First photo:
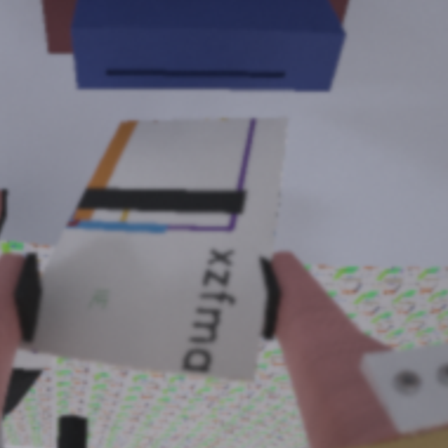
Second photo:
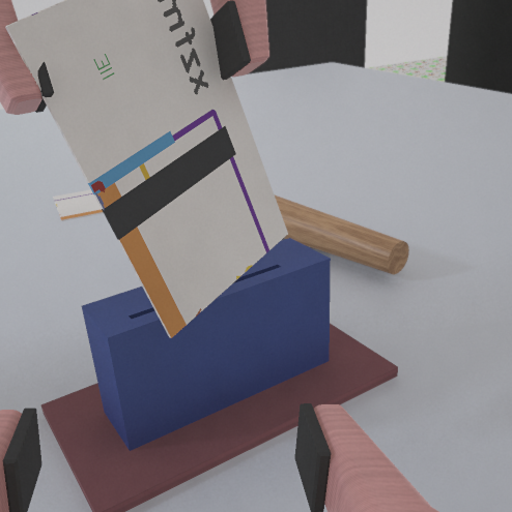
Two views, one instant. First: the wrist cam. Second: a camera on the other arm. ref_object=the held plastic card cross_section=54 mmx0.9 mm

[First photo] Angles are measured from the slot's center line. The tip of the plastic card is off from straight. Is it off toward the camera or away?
away

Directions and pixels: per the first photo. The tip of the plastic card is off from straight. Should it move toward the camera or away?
toward

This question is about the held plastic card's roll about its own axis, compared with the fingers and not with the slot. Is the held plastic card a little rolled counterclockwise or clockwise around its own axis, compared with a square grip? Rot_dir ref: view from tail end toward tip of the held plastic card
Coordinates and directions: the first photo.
Counterclockwise

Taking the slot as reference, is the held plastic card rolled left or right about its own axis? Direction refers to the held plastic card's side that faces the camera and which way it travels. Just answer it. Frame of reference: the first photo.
Left

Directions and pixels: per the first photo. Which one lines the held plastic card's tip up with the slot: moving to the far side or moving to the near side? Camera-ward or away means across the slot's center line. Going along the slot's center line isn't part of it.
Near side

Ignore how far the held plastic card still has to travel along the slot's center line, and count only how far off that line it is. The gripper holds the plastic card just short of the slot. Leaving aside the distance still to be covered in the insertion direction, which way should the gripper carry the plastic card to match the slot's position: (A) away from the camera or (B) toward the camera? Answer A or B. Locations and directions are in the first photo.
B

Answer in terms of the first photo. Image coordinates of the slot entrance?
[197, 73]

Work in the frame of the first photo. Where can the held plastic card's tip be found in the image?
[201, 119]

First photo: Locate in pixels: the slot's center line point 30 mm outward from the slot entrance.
[204, 143]

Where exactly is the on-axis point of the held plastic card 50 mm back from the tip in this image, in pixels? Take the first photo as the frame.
[162, 238]

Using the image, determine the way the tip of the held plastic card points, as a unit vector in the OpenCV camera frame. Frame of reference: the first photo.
[0.21, -0.60, 0.77]

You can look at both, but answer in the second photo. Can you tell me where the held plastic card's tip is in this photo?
[233, 282]

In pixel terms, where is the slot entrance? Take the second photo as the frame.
[209, 289]

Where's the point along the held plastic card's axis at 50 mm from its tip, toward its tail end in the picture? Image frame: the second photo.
[166, 127]

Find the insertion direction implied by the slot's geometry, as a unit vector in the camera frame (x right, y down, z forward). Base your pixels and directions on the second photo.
[0.08, 0.88, 0.46]

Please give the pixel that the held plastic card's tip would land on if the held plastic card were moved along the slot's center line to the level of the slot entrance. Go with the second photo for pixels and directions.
[234, 303]

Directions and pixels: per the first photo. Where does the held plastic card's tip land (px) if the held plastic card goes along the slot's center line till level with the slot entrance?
[200, 104]

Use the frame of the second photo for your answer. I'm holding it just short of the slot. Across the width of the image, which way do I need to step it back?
To the left.

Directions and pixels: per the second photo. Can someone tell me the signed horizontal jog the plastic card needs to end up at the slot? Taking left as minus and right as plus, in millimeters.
-7.6 mm
